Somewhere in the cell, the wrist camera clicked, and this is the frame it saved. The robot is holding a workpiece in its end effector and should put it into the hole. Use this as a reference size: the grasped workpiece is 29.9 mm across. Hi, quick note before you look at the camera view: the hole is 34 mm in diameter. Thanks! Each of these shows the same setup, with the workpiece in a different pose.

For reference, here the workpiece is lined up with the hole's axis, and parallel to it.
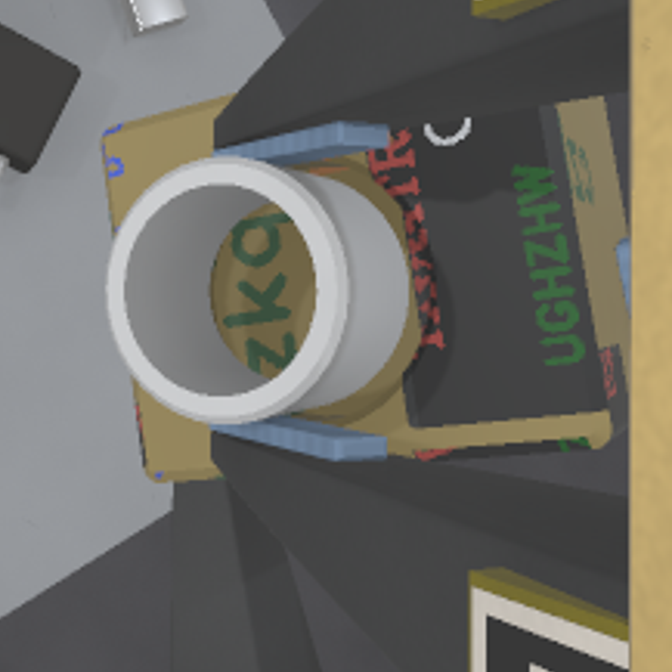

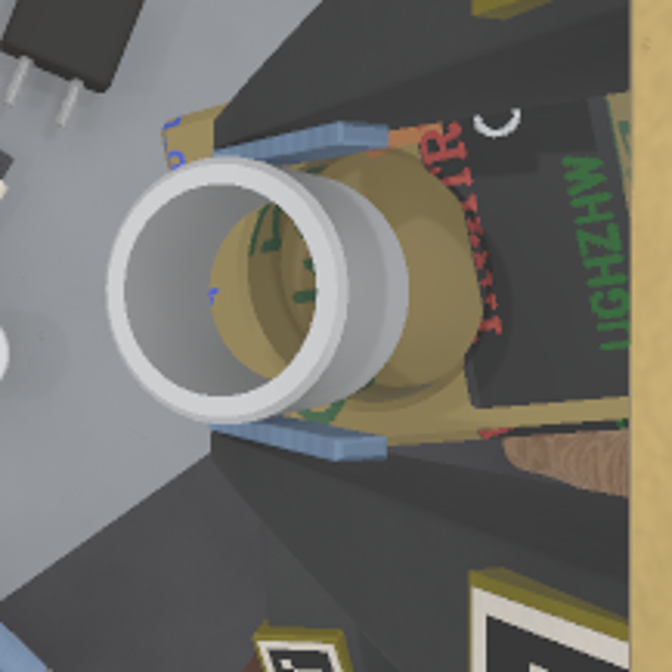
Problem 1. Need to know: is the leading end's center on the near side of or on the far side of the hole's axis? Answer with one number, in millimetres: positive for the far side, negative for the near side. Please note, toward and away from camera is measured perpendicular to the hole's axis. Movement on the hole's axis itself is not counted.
3.7
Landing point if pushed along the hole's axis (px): x=329, y=279
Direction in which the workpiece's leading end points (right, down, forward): [0.53, 0.01, 0.85]
